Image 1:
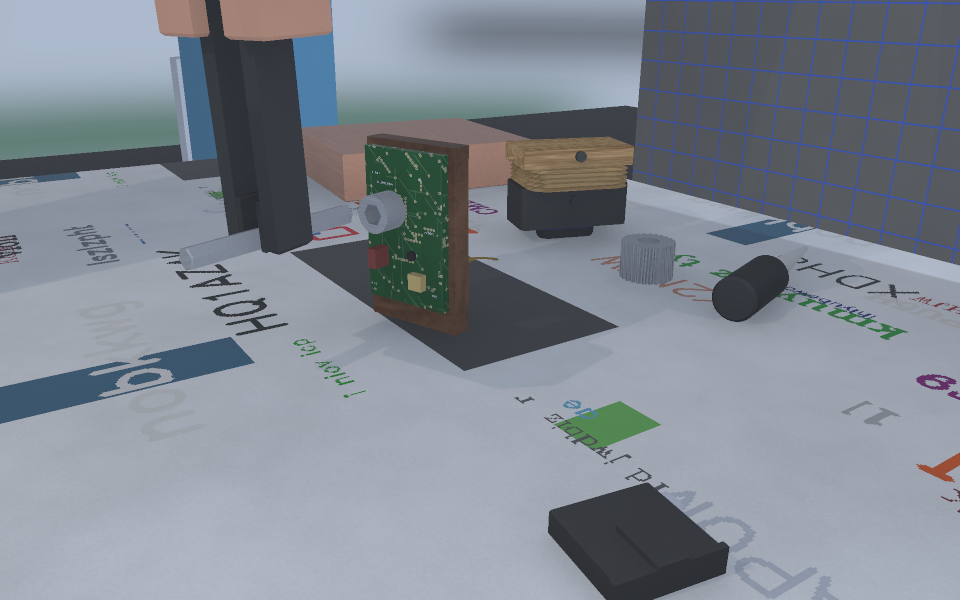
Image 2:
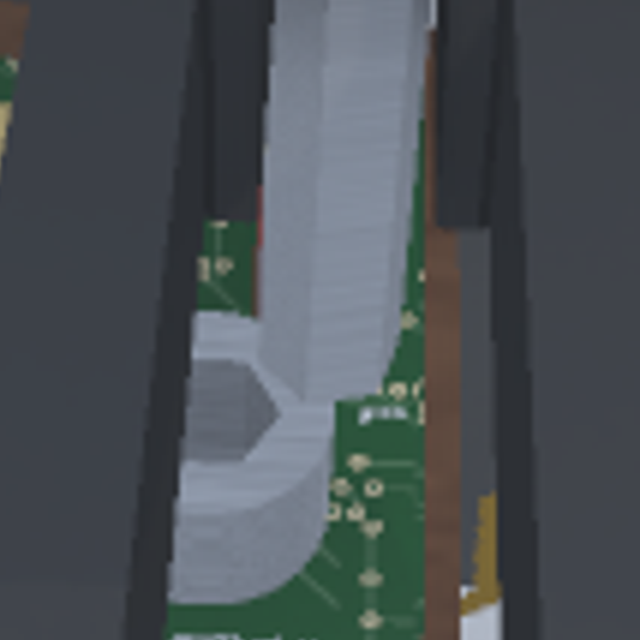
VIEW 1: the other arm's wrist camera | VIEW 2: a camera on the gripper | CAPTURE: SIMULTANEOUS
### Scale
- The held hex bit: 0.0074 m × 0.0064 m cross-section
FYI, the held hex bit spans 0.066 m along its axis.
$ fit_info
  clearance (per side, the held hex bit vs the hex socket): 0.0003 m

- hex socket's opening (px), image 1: [372, 214]
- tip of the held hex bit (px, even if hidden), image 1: [346, 213]
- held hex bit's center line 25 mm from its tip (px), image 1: [292, 229]
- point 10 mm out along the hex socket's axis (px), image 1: [352, 220]
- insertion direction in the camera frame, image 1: [0.59, -0.28, 0.76]
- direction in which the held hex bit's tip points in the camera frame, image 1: [0.59, -0.28, 0.76]
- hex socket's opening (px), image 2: [205, 409]
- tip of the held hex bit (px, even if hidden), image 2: [328, 356]
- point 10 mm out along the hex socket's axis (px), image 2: [205, 300]
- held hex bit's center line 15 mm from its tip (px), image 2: [340, 174]
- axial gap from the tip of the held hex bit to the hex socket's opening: 6.5 mm
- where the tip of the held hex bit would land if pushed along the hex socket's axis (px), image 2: [323, 425]
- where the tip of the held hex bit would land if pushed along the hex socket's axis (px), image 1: [359, 210]

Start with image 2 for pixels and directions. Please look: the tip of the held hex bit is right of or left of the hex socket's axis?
right

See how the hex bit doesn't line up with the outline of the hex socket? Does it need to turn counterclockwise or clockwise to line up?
clockwise

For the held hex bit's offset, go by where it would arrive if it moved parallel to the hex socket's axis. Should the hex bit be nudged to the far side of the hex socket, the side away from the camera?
Yes

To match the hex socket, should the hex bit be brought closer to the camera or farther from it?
Farther
